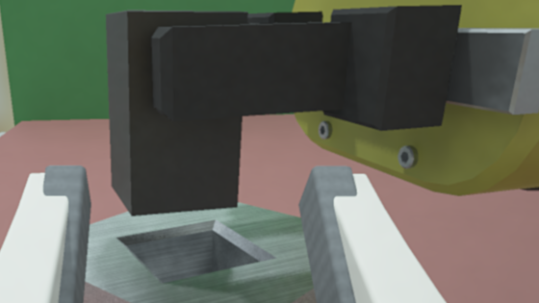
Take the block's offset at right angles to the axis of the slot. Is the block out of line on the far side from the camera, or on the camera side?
On the camera side, 1.9 mm.

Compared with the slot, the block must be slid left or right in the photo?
Right
